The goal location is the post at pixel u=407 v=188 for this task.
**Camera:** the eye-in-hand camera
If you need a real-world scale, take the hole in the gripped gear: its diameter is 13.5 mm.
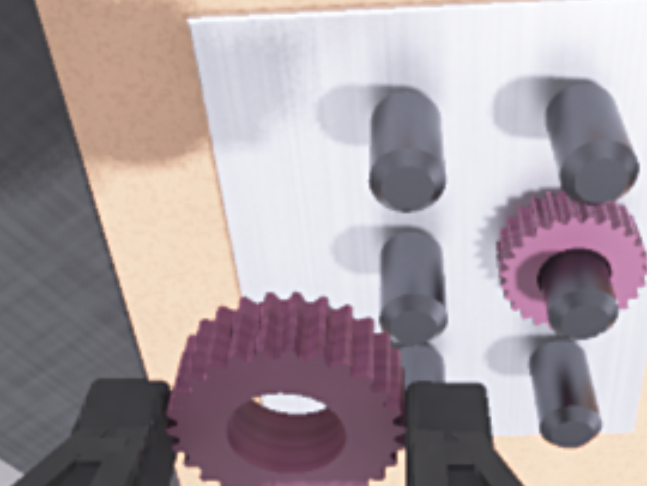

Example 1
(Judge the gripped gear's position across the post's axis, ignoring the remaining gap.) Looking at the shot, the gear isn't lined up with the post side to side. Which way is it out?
Left
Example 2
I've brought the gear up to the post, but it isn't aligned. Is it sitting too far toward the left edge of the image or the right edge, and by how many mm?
The left edge, 14 mm
